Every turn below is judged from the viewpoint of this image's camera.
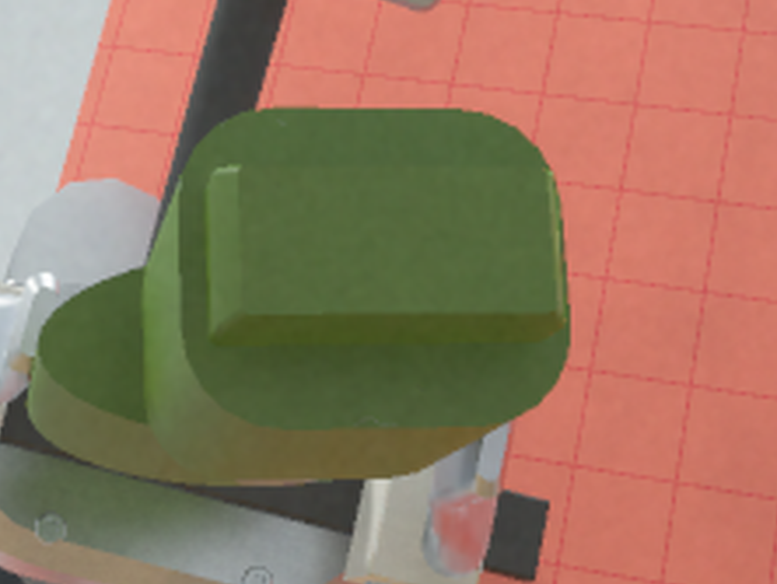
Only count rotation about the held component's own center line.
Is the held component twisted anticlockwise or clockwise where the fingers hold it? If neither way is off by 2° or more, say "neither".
anticlockwise
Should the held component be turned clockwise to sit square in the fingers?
yes
